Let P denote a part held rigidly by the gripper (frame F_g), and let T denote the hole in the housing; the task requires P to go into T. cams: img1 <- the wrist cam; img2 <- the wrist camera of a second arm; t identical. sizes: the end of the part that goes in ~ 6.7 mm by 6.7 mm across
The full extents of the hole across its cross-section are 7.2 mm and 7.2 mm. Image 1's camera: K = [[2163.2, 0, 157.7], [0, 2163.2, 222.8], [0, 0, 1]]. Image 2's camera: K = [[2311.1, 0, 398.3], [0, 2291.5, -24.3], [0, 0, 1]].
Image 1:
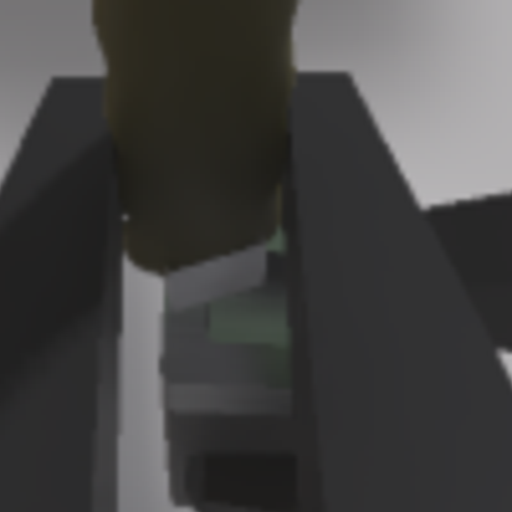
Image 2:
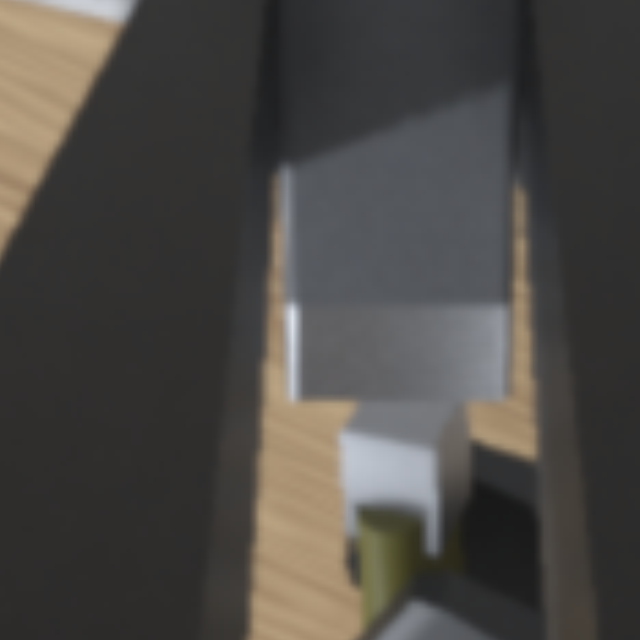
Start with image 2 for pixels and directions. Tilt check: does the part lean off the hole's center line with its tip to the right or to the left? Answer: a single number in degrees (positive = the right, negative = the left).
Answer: -2
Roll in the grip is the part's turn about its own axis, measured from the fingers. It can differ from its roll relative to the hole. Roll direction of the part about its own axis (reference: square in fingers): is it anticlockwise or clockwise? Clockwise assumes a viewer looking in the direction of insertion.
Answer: anticlockwise
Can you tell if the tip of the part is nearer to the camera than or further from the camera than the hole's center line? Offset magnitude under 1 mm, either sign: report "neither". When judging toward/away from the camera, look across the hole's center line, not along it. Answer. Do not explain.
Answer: further
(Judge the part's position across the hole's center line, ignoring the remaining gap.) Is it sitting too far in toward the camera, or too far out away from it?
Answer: Too far out away from it
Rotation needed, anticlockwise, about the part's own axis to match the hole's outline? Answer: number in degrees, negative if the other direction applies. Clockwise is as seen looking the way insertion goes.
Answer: -21
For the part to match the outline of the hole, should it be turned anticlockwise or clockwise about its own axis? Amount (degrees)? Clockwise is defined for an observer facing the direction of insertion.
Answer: clockwise, 21 degrees
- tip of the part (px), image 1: [203, 255]
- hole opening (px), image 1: [257, 297]
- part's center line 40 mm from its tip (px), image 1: [198, 16]
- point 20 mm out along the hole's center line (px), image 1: [262, 195]
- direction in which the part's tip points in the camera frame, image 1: [0.03, 0.33, 0.94]
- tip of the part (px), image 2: [404, 408]
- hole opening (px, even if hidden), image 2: [398, 332]
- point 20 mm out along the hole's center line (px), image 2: [398, 569]
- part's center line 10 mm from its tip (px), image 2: [409, 522]
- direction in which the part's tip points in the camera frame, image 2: [-0.04, -0.88, -0.47]
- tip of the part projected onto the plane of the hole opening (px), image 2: [404, 296]
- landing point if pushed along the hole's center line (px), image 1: [204, 299]
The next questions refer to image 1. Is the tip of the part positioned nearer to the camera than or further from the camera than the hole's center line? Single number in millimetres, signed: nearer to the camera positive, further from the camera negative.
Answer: 0.3
